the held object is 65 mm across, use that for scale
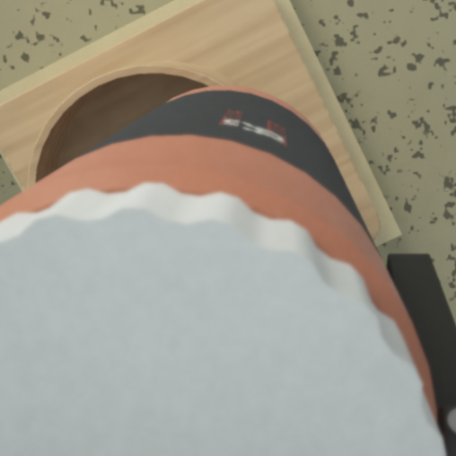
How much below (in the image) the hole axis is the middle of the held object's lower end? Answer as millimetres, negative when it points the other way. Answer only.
-0.2

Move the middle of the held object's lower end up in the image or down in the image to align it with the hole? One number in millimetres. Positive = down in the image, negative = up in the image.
0.2
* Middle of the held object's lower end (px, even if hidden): [227, 198]
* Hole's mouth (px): [156, 196]
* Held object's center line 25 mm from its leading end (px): [221, 218]
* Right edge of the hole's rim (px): [278, 196]
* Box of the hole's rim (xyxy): [36, 73, 278, 311]
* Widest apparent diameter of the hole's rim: 245 px
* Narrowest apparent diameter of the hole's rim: 235 px
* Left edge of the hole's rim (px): [35, 196]
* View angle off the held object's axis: 12°

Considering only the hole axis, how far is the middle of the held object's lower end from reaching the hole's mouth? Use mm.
Unclear from nearly end-on: roughly 0 to 10 mm. A look from the side would settle it.
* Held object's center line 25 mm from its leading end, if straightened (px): [221, 218]
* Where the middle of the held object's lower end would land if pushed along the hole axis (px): [228, 195]
